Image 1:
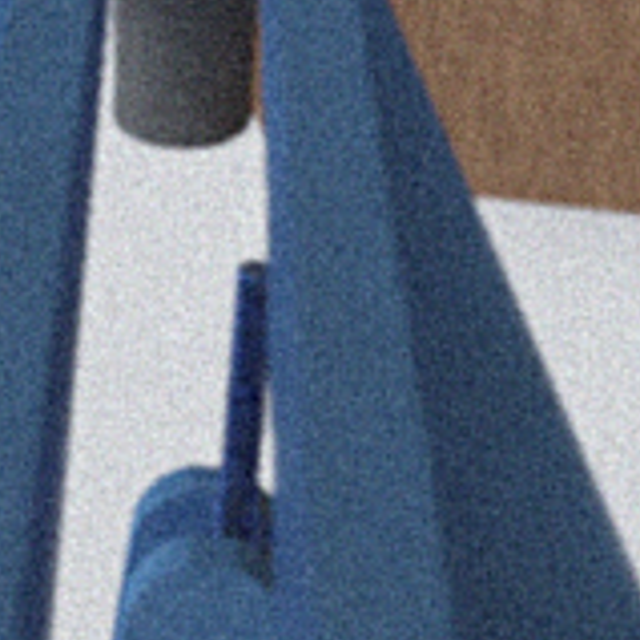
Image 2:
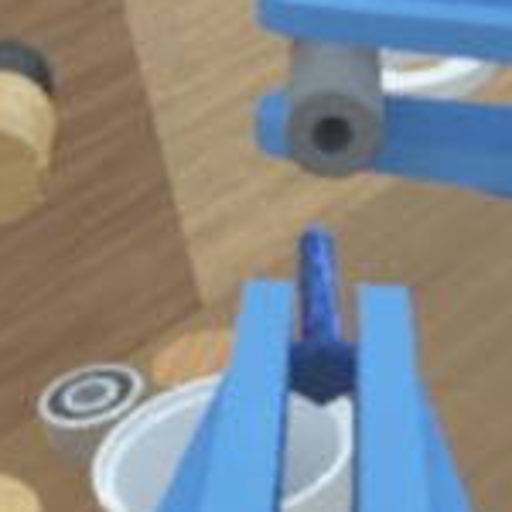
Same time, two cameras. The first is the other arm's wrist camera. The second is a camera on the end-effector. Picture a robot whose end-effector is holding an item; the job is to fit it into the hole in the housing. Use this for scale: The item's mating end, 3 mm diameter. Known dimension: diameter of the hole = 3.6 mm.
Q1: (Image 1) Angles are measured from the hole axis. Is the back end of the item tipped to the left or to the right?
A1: left

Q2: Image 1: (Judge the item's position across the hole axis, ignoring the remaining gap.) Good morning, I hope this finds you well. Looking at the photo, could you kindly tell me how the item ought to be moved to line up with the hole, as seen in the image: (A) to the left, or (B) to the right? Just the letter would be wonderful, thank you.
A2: A

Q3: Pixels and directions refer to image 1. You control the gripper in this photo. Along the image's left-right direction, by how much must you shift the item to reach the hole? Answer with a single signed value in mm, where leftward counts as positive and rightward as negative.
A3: +5.3 mm

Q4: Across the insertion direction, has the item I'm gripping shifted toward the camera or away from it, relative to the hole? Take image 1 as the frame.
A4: It has shifted away from the camera.

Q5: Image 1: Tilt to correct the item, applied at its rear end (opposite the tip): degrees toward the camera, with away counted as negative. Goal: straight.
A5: -3°

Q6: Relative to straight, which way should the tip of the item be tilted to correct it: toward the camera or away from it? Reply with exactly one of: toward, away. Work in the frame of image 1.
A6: toward

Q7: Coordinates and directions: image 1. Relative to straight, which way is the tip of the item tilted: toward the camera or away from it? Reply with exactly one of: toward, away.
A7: away
